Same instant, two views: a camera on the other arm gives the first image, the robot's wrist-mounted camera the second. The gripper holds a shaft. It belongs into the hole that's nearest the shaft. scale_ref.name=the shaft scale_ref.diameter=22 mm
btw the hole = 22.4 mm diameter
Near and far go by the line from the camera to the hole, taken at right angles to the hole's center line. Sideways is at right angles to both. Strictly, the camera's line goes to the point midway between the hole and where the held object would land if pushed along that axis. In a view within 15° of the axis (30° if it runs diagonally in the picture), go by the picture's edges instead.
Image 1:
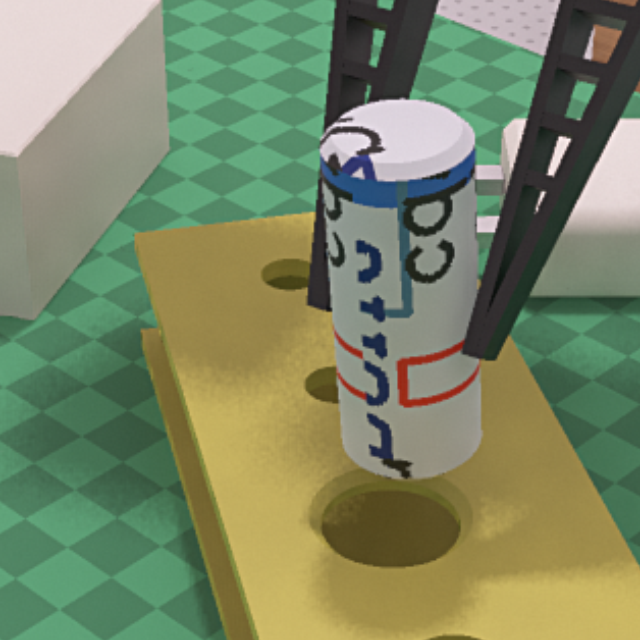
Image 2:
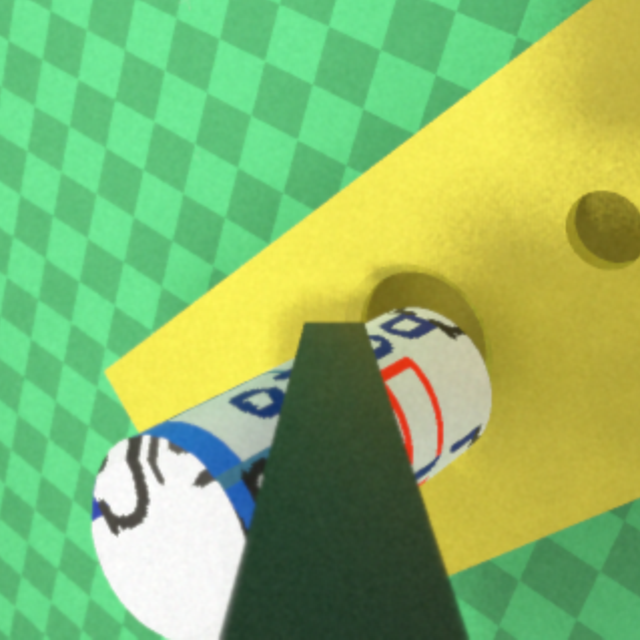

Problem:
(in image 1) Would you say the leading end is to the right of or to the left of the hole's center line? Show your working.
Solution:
Leading end at (412, 443), hole at (390, 514)
Gap along the axis ≈ 9.3 mm
Pushed straight in, it lands at (410, 490)
Its miss has a component of 18.9 px to the right
Scale that way ≈ 6.26 px/mm
Offset = 18.9 / 6.26 = 3.0 mm
Final answer: right

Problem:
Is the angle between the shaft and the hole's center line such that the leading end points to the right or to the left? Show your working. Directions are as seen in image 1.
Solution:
Leading end at (412, 443)
50 mm back along its center line: (398, 164)
If it were straight, that would be at (421, 161)
The difference has a component of 23.6 px to the left
At about 7.04 px/mm, that's 23.6 / 7.04 = 3.4 mm
Its back end leans asin(3.4 / 50) = 4° that way, so its leading end points to the right
Final answer: right

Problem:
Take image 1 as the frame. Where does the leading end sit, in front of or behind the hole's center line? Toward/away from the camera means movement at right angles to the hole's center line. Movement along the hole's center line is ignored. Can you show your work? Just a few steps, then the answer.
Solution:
Image 1: leading end at (412, 443), hole at (390, 514)
Image 2: leading end at (428, 378), hole at (415, 344)
Let g be the gap along the axis, d the offset away from image 1's camera, and s the offset to the right in image 1
s ≈ 3.0 mm
In image 1 it looks 11.3 mm out along the axis: 0.78 g + 0.62 d = 11.3
In image 2 it looks 1.4 mm out along the axis: 0.58 g - 0.76 d + 0.28 s = 1.4
Solving: g = 9.4 mm, d = 6.4 mm
Final answer: behind

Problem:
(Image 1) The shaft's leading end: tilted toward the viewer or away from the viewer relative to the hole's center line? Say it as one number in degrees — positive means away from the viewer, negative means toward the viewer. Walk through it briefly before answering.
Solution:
If it were straight, the shaft would be seen about 53° from end-on
It's seen about 53° from end-on
Its back end leans 53 - 53 = 0°
Final answer: 0
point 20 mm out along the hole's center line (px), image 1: (393, 412)
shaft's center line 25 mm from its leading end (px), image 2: (328, 440)
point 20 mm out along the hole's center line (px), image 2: (347, 393)
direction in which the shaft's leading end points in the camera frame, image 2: [0.58, -0.12, 0.81]
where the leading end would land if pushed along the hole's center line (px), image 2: (456, 356)

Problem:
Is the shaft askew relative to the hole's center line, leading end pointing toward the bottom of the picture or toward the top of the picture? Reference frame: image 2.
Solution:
down
